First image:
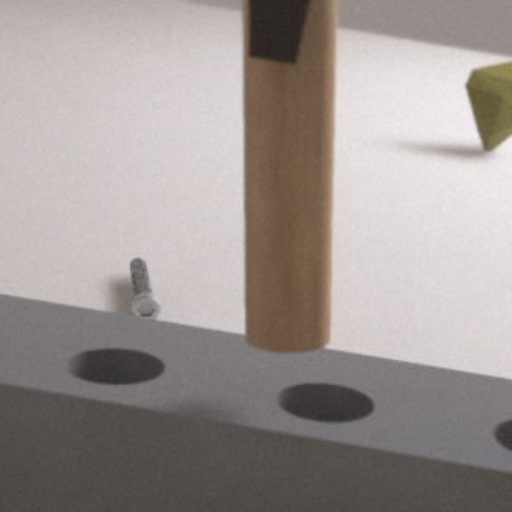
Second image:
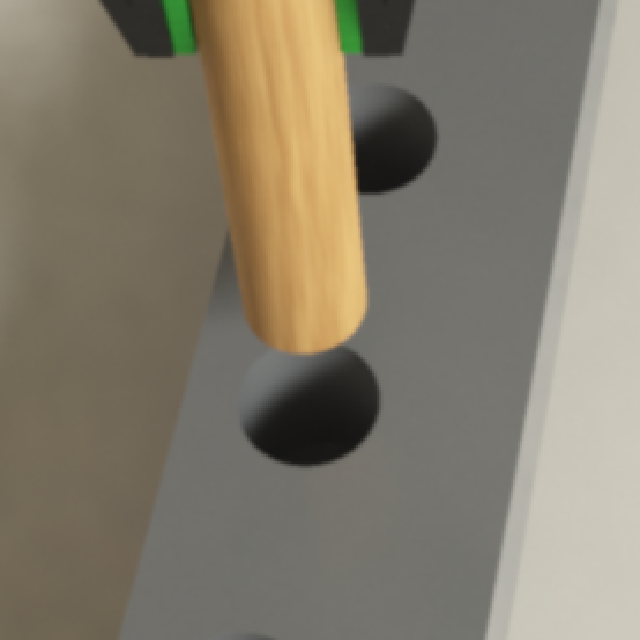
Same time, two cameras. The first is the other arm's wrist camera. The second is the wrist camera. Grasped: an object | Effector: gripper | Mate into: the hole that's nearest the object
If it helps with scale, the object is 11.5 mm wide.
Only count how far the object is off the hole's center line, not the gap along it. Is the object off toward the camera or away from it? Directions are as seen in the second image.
away
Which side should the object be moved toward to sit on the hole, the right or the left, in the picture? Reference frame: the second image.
left
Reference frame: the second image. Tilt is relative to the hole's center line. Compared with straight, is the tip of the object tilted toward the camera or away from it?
The tip is tilted 4° toward the camera.
